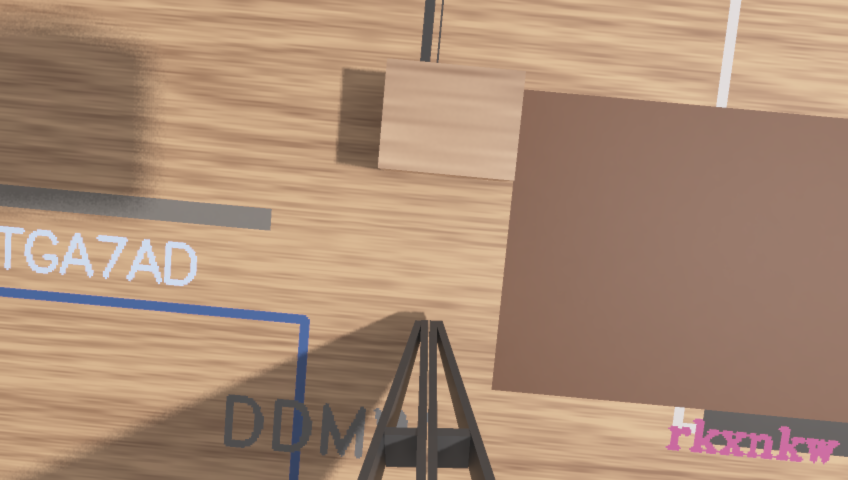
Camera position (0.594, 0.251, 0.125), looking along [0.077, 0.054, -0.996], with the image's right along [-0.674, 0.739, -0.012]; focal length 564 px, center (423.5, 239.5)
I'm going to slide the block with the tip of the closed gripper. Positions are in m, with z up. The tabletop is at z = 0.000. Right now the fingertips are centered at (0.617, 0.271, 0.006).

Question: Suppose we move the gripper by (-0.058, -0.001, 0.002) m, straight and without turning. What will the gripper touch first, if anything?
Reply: Nothing
